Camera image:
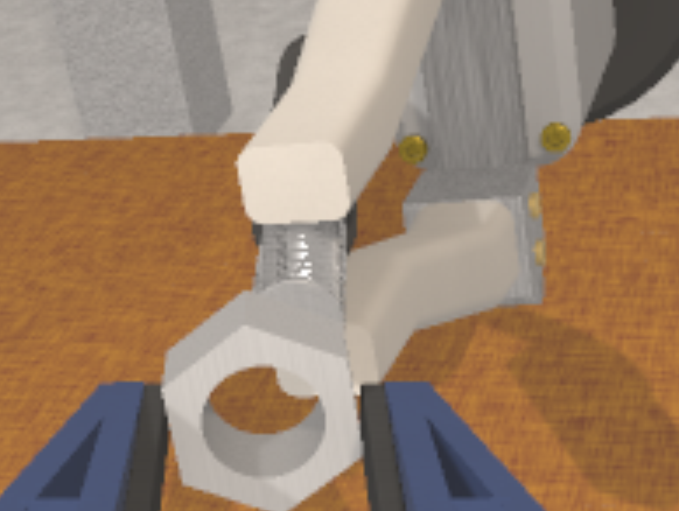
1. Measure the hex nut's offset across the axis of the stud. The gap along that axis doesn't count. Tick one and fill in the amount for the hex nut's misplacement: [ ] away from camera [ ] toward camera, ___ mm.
Toward camera, 1.2 mm

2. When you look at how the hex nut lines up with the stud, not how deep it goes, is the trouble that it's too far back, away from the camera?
No

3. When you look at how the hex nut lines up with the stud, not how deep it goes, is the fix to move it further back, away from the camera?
Yes

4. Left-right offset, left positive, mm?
2.6 mm

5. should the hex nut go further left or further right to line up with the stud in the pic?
further right
